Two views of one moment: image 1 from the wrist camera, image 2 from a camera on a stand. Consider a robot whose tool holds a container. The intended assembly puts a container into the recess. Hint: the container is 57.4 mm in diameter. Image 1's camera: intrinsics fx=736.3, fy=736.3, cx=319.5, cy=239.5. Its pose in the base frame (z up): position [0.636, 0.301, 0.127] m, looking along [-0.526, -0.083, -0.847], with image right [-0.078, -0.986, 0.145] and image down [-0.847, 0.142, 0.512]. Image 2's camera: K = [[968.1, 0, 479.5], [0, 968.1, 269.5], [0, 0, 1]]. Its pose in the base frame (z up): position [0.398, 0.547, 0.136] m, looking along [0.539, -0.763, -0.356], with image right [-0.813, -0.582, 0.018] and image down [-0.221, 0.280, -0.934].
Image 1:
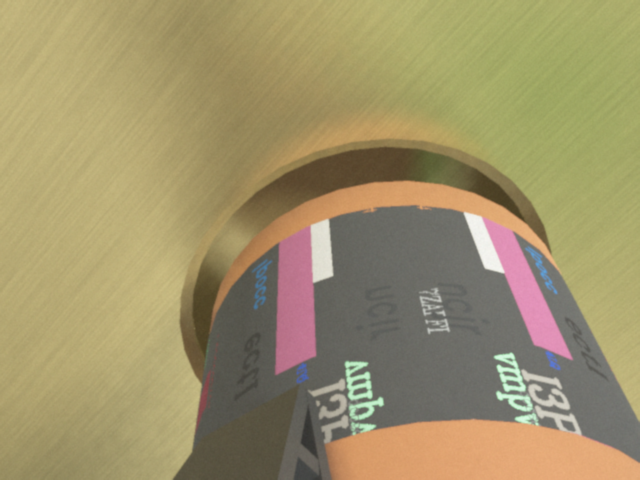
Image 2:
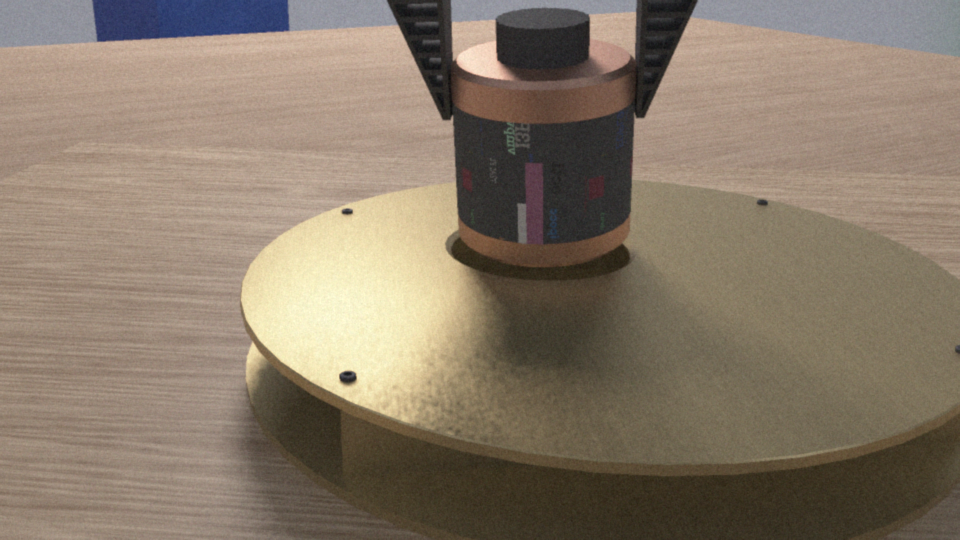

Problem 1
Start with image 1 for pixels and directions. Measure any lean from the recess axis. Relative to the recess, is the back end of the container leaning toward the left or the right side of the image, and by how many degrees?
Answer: Toward the left side, 7 degrees

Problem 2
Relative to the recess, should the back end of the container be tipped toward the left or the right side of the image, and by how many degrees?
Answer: Toward the right side, 7 degrees

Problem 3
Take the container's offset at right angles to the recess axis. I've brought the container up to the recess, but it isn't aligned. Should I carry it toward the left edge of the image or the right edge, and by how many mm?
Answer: The left edge, 1.7 mm

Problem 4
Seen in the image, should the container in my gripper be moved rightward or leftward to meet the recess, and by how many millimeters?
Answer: Leftward, 1.7 mm

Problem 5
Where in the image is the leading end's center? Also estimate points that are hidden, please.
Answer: (387, 328)

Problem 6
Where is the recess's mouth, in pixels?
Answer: (371, 313)

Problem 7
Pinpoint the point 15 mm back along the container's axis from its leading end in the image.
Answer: (398, 393)

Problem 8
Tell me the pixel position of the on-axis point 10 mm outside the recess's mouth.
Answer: (384, 351)

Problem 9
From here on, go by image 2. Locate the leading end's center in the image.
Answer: (543, 231)

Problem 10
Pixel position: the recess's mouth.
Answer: (540, 245)

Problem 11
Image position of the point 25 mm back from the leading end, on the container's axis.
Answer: (543, 161)

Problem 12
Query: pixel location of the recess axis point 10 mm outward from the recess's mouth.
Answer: (541, 217)

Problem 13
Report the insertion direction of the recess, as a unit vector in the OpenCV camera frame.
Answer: [-0.02, 0.93, 0.36]

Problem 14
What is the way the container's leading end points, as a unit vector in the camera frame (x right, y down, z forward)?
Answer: [0.03, 0.89, 0.45]

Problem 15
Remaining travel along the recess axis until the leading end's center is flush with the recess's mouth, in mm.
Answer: 4.6 mm

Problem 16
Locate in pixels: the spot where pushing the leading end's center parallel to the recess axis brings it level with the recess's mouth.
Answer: (543, 244)

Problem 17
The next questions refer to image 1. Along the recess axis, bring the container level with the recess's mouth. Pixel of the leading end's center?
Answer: (381, 311)

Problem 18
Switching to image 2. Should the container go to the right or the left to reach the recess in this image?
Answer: The left

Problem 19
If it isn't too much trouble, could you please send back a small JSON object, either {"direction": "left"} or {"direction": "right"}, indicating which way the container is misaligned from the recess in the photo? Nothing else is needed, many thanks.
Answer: {"direction": "right"}
